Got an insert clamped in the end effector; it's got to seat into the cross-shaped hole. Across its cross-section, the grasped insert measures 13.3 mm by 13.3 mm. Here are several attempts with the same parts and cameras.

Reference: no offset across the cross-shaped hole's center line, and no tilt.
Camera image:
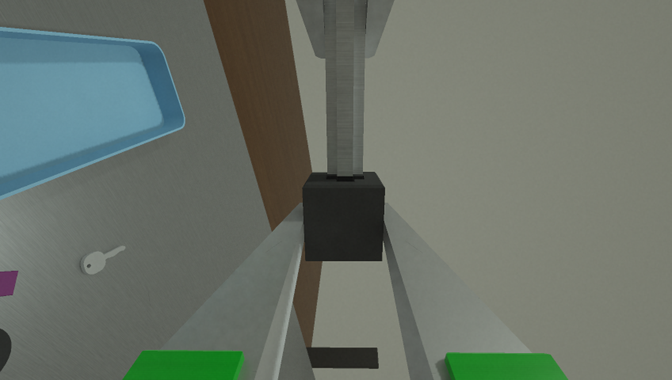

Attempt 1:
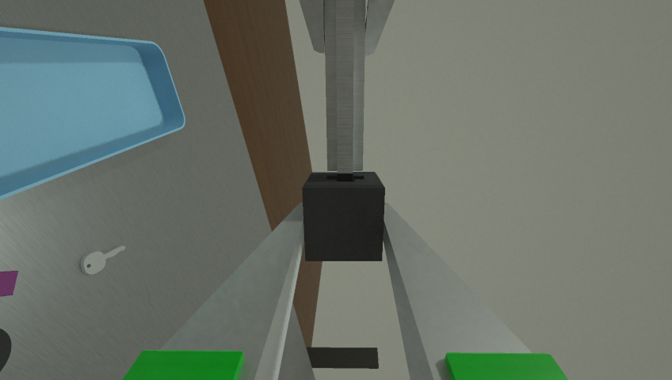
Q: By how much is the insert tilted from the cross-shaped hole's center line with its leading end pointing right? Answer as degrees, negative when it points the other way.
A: 0
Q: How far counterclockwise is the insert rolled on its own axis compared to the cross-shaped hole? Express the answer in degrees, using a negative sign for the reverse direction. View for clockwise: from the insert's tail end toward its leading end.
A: 0
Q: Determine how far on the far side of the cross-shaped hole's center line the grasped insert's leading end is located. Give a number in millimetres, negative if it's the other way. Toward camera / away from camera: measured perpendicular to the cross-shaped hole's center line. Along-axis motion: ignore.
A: 0.0
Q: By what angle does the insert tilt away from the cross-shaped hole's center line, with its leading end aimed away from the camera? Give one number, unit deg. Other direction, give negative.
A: 0
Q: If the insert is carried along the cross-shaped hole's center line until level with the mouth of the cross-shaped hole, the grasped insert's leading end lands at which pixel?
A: (345, 177)
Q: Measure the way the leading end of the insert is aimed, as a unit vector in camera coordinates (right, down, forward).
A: [0.01, 0.96, 0.26]

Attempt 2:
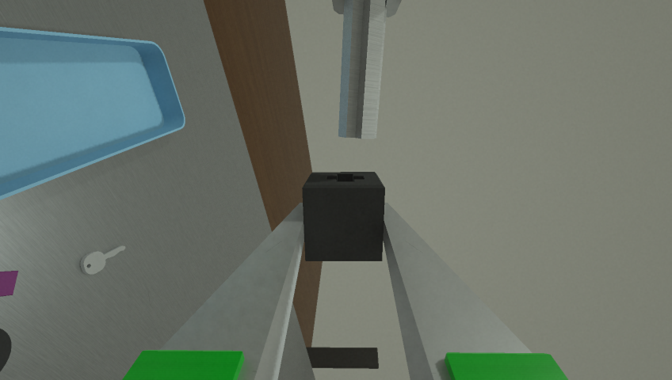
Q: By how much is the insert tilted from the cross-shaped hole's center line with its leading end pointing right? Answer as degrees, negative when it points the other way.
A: -3
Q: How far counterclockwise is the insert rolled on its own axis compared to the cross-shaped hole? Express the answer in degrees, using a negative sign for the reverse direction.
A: 31
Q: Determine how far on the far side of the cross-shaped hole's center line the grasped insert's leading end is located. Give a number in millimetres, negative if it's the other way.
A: 0.5
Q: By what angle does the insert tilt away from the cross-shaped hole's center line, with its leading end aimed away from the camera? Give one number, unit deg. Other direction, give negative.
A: 0
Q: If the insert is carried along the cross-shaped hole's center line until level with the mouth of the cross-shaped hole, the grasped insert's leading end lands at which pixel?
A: (356, 177)
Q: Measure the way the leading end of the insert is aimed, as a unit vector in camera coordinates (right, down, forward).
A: [-0.05, 0.96, 0.27]

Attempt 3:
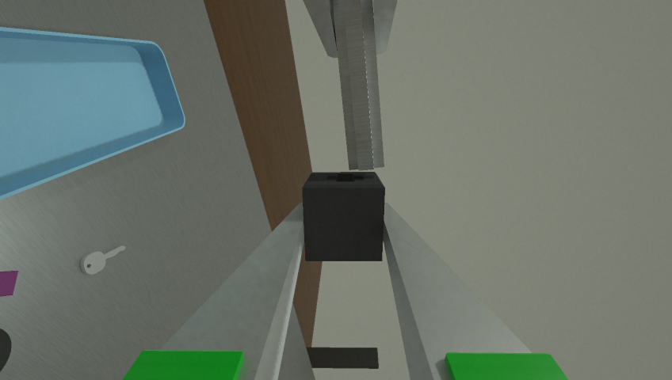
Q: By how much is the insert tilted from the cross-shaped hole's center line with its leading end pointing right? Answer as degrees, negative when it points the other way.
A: 6
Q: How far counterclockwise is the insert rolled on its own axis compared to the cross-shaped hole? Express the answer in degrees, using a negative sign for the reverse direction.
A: -7
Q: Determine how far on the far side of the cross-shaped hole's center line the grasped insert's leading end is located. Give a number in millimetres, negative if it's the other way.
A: 1.4
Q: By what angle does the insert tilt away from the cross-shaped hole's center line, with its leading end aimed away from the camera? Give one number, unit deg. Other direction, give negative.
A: -3
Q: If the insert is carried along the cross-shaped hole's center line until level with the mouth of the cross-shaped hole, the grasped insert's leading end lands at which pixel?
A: (366, 176)
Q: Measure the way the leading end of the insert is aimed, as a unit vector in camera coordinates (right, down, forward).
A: [0.11, 0.97, 0.21]

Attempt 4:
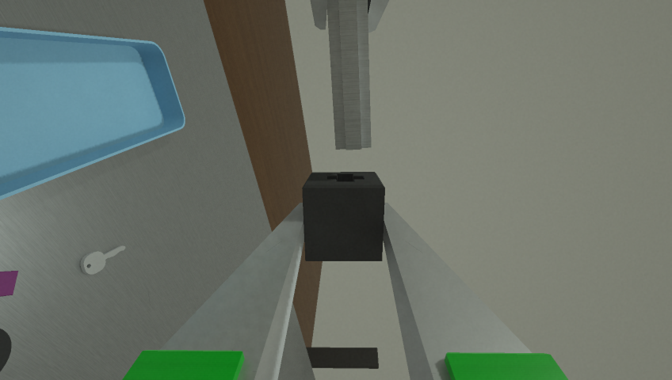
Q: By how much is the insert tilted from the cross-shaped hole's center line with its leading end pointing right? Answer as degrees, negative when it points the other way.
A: 3
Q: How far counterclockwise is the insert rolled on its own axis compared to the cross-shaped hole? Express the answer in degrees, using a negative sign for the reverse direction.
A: 0
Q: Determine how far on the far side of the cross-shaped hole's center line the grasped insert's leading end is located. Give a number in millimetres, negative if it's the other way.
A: 1.8
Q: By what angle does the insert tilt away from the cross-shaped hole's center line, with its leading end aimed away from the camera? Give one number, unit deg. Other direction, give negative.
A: 0
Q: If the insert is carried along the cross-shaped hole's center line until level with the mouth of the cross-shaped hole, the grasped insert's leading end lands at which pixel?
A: (352, 176)
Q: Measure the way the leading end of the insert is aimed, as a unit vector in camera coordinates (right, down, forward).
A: [0.06, 0.96, 0.26]

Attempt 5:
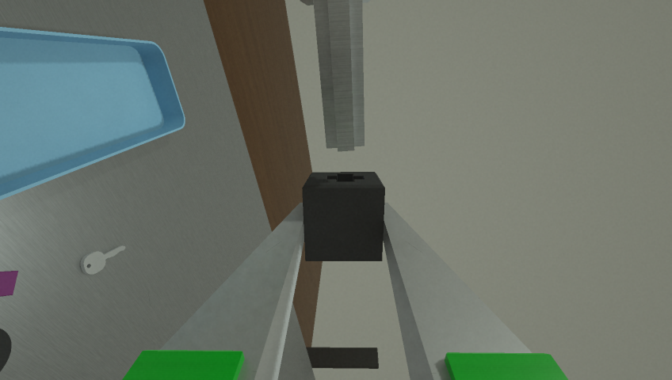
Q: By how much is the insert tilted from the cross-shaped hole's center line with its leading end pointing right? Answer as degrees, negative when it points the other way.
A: 3
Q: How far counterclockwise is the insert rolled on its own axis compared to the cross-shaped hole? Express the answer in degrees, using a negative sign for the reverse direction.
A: 2
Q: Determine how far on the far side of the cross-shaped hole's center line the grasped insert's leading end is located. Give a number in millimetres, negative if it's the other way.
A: -5.0
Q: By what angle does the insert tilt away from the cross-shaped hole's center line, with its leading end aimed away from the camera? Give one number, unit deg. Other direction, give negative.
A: 13
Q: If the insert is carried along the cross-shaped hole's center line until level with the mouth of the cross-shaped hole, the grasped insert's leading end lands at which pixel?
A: (345, 180)
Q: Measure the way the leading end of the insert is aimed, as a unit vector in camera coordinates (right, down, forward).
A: [0.06, 0.88, 0.48]
